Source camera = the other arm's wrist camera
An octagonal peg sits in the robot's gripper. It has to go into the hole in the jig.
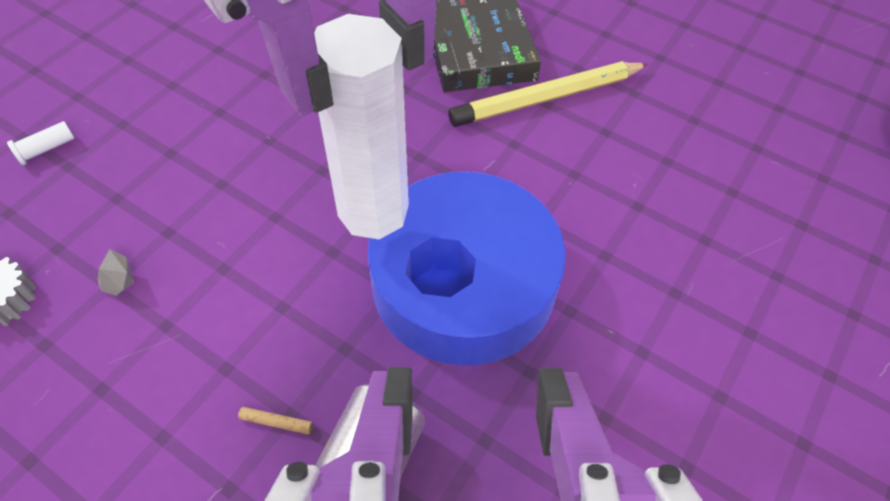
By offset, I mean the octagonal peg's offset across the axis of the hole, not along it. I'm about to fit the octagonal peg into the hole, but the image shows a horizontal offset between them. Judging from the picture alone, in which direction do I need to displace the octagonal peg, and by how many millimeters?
Right, 26.4 mm.
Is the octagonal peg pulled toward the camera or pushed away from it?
pushed
